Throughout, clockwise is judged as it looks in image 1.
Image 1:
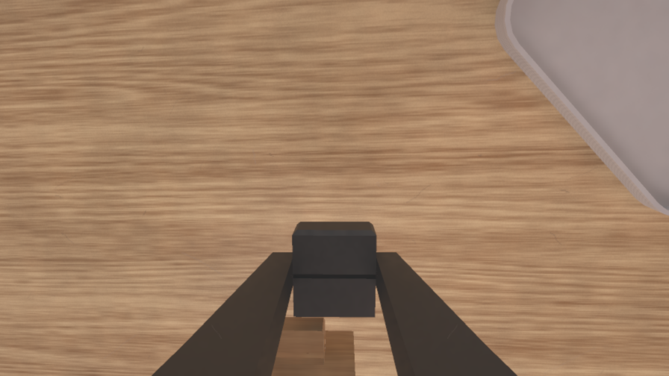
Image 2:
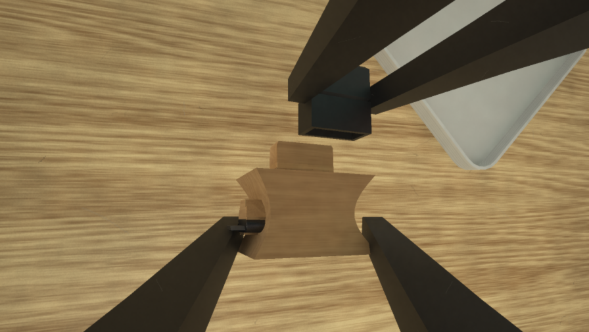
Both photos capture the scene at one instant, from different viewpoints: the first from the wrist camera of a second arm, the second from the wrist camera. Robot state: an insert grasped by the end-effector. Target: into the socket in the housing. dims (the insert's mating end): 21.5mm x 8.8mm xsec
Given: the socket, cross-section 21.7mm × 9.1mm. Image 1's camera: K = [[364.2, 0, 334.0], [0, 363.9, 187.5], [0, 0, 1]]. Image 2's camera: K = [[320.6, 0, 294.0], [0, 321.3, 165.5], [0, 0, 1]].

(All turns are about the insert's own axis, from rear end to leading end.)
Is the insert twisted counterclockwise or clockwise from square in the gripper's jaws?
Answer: Counterclockwise

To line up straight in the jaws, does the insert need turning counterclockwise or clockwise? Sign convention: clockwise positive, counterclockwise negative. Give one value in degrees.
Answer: 23

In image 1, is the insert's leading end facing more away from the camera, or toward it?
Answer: Toward
